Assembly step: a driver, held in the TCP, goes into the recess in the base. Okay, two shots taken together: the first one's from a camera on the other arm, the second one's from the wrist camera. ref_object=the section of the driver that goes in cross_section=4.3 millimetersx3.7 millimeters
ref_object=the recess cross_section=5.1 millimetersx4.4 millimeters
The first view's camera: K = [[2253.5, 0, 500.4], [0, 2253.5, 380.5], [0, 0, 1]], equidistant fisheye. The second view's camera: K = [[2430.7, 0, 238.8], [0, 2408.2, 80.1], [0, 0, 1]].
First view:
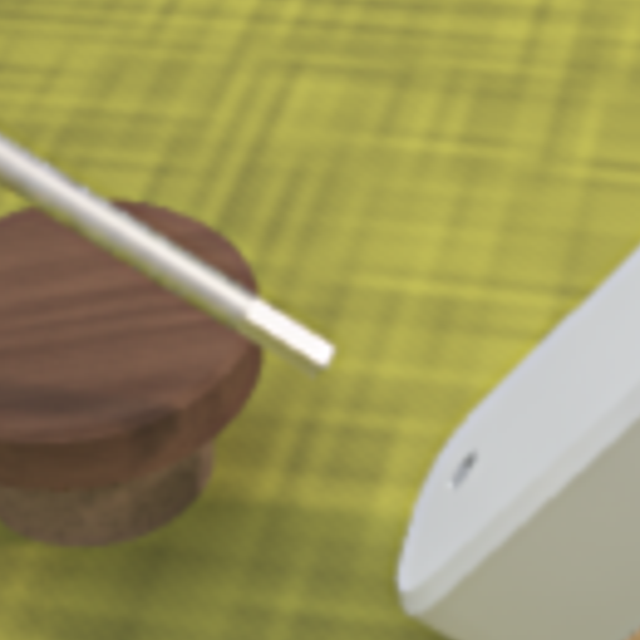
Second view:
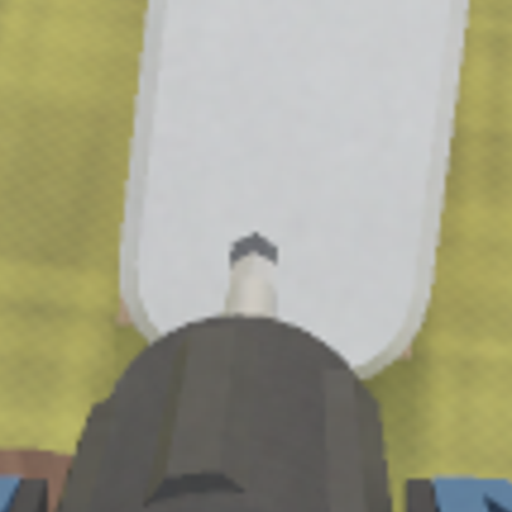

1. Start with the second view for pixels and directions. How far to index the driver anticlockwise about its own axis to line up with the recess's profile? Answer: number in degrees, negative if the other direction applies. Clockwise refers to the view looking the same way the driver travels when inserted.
-7
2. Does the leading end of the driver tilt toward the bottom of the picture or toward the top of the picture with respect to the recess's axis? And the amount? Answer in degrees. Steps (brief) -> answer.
Leading end at (253, 275)
50 mm back along its center line: (240, 438)
If it were straight, that would be at (240, 438)
The difference has a component of 0.0 px toward the bottom of the picture
At about 14.79 px/mm, that's 0.0 / 14.79 = 0.0 mm
Its back end leans asin(0.0 / 50) = 0° that way
Final answer: 0 degrees
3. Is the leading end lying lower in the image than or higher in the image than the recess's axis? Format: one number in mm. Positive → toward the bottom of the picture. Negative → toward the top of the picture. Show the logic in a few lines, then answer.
Leading end at (253, 275), recess at (253, 258)
Gap along the axis ≈ 19.7 mm
Pushed straight in, it lands at (257, 231)
Its miss has a component of 27.0 px toward the top of the picture
Scale that way ≈ 10.4 px/mm
Offset = 27.0 / 10.4 = 2.6 mm
Final answer: -2.6
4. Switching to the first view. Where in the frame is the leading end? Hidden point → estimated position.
(324, 362)
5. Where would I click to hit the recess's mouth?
(463, 470)
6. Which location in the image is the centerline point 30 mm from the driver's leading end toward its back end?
(82, 211)
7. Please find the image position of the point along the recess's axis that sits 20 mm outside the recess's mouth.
(309, 374)
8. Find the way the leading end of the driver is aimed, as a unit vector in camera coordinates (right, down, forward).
[0.81, 0.52, 0.27]
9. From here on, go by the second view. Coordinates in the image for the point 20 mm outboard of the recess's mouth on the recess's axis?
(249, 306)
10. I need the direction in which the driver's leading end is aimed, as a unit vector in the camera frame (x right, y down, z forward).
[0.02, -0.13, 0.99]
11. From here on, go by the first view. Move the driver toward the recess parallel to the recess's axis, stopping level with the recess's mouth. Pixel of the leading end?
(476, 457)
